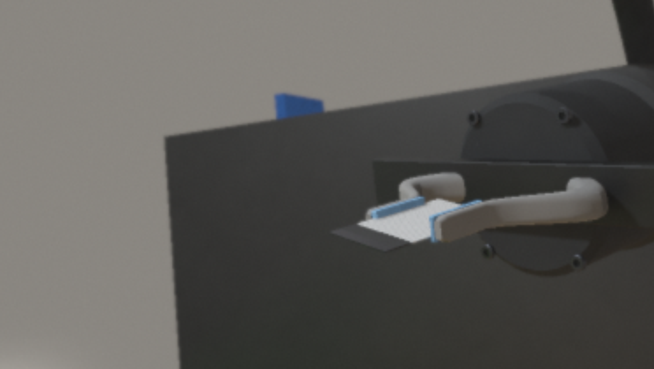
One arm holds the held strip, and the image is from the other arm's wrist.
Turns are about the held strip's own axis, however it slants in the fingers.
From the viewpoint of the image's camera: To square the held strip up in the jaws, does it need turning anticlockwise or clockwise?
anticlockwise
